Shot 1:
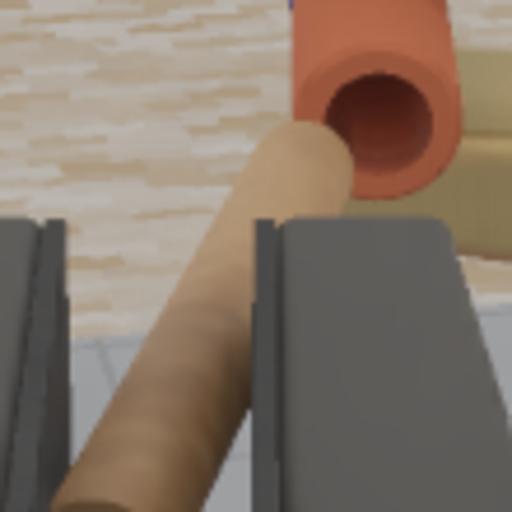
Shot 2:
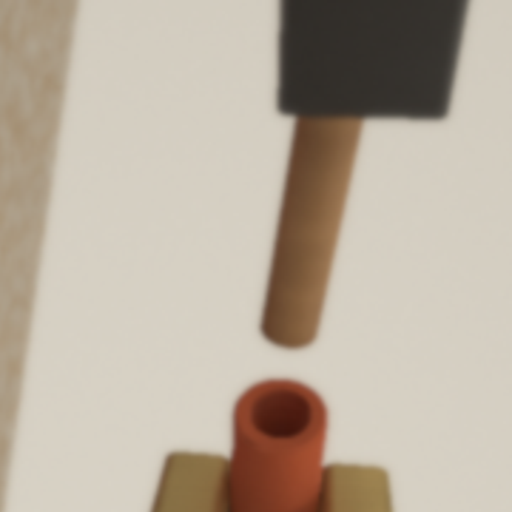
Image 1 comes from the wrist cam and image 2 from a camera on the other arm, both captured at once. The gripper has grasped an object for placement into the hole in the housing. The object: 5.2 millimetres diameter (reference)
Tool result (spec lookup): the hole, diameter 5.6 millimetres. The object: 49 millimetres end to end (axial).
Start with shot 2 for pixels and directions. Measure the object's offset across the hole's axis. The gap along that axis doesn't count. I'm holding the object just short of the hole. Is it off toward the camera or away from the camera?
It's off away from the camera.

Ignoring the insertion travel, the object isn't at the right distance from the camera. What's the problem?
It's too far from the camera.

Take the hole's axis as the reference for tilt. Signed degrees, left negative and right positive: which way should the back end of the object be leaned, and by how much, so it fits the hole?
-4.9°

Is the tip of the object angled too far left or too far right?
Too far left

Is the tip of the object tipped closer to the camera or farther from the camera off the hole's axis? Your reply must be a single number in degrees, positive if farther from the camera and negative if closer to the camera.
-9.3

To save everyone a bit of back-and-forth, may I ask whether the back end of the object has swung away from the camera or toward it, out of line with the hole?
Away

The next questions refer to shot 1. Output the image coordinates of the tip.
x=302, y=171

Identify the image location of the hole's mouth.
x=378, y=124

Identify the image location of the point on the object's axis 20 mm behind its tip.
x=234, y=303

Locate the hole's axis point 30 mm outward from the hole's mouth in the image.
x=399, y=377

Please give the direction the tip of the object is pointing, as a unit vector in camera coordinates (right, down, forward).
[0.14, -0.34, 0.93]

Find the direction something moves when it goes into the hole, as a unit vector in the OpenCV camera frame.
[-0.02, -0.42, 0.91]

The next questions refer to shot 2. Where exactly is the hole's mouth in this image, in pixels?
x=280, y=413

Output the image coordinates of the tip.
x=288, y=329

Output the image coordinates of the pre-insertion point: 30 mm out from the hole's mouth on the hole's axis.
x=302, y=149

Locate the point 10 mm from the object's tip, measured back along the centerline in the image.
x=307, y=234

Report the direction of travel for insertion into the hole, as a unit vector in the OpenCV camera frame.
[0.03, 0.52, 0.85]

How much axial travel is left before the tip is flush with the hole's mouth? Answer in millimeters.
6.7 mm

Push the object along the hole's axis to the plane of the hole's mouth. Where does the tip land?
x=284, y=378

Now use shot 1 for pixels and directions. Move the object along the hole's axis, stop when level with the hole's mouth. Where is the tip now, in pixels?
x=300, y=121

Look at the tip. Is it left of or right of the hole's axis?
Left

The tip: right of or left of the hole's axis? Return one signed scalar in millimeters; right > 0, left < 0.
-3.9

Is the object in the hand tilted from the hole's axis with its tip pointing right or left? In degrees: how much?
8.9° right

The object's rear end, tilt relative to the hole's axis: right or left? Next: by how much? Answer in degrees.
8.9° left
